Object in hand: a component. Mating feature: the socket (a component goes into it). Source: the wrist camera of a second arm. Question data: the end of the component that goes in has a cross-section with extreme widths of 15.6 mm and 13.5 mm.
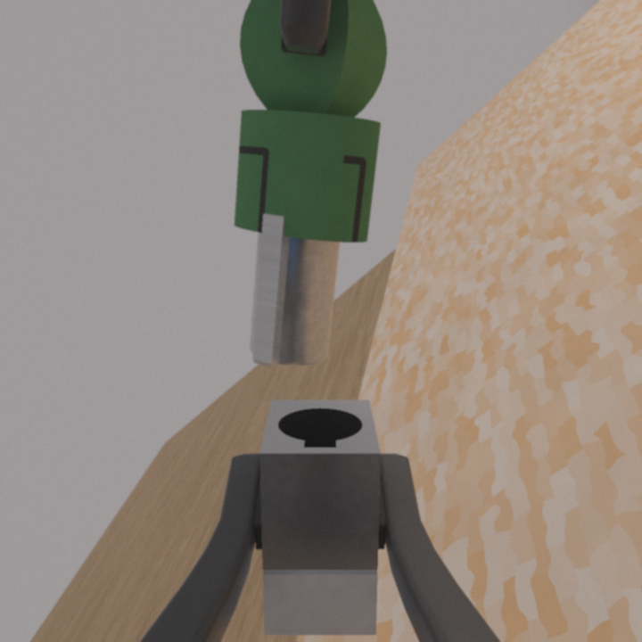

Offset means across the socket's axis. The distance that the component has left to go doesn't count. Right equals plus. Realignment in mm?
5.5 mm

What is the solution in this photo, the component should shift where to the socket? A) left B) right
B

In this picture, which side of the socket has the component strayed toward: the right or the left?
It has strayed toward the left.

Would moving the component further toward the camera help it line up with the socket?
No

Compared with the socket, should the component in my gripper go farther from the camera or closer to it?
It should go farther from the camera.

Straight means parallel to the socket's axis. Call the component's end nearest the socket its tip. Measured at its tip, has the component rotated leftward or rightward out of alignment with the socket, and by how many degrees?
Leftward, 6°
